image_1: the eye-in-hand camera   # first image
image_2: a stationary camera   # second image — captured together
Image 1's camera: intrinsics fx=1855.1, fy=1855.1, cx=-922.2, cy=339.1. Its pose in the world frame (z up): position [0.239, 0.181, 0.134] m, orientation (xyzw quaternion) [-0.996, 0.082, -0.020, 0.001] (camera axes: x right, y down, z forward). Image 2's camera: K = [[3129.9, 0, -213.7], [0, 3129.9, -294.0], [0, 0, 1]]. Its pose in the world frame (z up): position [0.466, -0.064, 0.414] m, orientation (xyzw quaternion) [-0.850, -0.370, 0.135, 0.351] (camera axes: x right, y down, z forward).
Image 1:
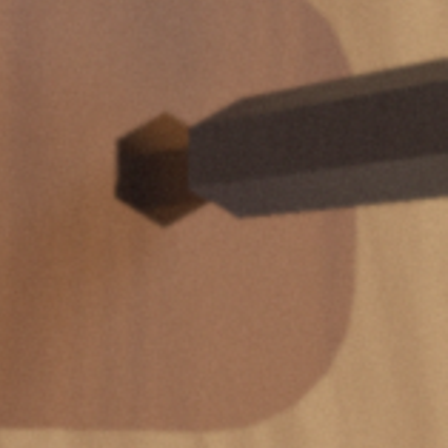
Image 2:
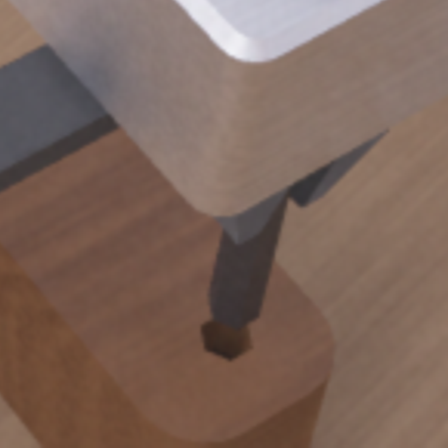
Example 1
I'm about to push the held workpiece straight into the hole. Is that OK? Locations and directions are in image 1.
Yes. It's lined up and straight, so guide it straight in.
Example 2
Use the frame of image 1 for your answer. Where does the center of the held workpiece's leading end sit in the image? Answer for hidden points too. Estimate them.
(234, 159)
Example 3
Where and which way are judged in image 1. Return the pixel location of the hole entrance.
(165, 170)
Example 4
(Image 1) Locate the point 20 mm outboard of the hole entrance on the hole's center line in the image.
(360, 140)
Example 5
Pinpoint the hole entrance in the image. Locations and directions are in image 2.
(226, 336)
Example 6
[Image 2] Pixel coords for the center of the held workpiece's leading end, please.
(233, 308)
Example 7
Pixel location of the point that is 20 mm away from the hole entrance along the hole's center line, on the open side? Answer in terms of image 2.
(243, 263)
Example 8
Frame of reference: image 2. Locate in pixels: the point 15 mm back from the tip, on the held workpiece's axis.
(246, 252)
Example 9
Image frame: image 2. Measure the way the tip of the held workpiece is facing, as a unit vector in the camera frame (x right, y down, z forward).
[-0.03, 0.70, 0.72]
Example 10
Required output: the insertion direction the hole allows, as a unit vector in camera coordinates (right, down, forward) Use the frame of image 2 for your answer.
[-0.03, 0.70, 0.72]
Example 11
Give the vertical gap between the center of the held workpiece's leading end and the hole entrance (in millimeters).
7.9 mm
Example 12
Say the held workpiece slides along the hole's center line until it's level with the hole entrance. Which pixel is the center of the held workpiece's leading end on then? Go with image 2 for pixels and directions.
(226, 336)
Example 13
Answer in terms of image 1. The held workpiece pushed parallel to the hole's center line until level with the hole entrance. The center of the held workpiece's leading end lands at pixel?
(164, 170)
